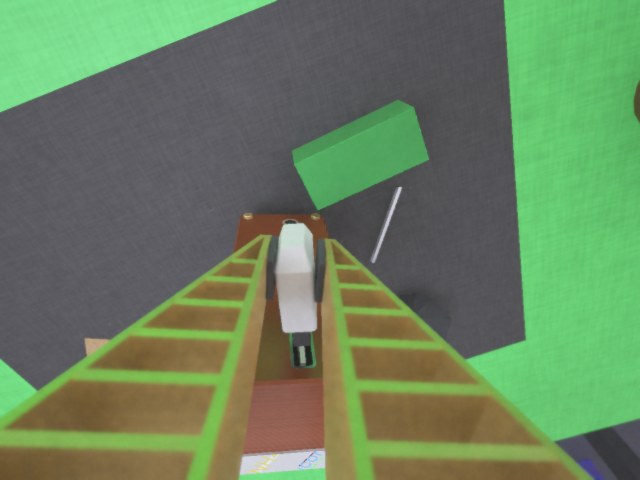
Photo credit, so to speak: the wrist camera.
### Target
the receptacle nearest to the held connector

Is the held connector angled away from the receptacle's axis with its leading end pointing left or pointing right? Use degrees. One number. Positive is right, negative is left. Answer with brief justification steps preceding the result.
Leading end at (302, 327)
30 mm back along its center line: (295, 259)
If it were straight, that would be at (305, 256)
The difference has a component of 10.2 px left
At about 3.1 px/mm, that's 10.2 / 3.1 = 3.3 mm
Its back end leans asin(3.3 / 30) = 6° that way, so its leading end points right
Final answer: 6

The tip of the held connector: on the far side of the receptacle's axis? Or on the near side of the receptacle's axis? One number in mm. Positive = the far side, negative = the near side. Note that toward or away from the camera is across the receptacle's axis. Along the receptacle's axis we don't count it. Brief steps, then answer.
Leading end at (302, 327), receptacle at (301, 345)
Gap along the axis ≈ 7.2 mm
Pushed straight in, it lands at (301, 342)
Its miss has a component of 3.7 px to the far side
Scale that way ≈ 1.97 px/mm
Offset = 3.7 / 1.97 = 1.9 mm
Final answer: 1.9

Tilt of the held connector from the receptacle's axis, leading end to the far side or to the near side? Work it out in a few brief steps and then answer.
Leading end at (302, 327)
30 mm back along its center line: (295, 259)
If it were straight, that would be at (305, 256)
The difference has a component of 2.1 px to the near side
At about 1.62 px/mm, that's 2.1 / 1.62 = 1.3 mm
Its back end leans asin(1.3 / 30) = 2° that way, so its leading end points to the far side
Final answer: far side

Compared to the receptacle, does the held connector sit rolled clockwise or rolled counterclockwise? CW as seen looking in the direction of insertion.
clockwise

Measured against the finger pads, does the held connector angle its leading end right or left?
right
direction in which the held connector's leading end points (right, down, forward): [0.05, 0.86, 0.51]
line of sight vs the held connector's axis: 46°
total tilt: 7°
